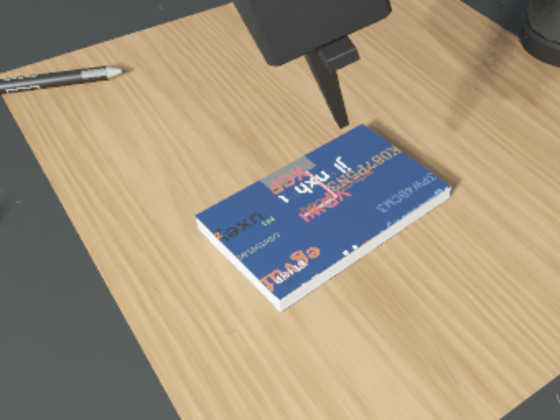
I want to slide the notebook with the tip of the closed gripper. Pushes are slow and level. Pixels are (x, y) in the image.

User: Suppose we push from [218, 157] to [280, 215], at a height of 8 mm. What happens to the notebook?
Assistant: It slides, and turns counterclockwise by about 20° (seen from above).
